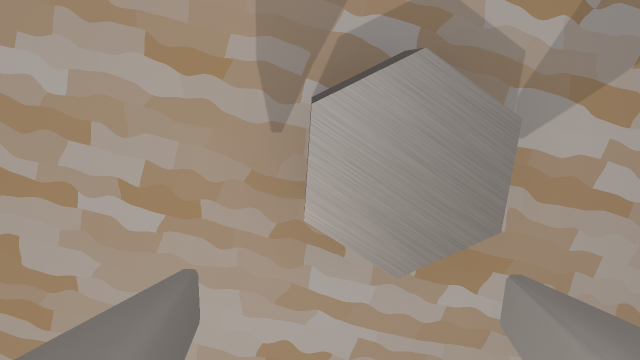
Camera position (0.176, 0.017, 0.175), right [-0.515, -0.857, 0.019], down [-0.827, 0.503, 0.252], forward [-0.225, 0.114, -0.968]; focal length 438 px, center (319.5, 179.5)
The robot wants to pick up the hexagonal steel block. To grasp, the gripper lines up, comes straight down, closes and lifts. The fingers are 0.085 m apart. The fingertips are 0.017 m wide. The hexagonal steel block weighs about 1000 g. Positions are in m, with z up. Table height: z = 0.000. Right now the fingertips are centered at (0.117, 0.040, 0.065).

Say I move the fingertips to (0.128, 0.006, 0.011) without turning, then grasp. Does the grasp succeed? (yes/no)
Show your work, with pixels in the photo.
Open fingertips: (291, 158) and (511, 163)
Their height above the table: 0.011 m
Way in: clear.
The fingers overlap it by 0.021 m from their tips.
Width at the pads: 0.069 m
Once gripped, the pads press on it head-on.
Weight: about 1000 g
Center of mass: (401, 161), 0.001 m horizontally from the middle of where it's gripped
The pads can hold that.
Answer: yes

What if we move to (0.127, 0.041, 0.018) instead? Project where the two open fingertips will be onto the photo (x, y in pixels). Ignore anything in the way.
(211, 213) and (436, 217)

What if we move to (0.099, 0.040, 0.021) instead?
(254, 271) and (473, 275)
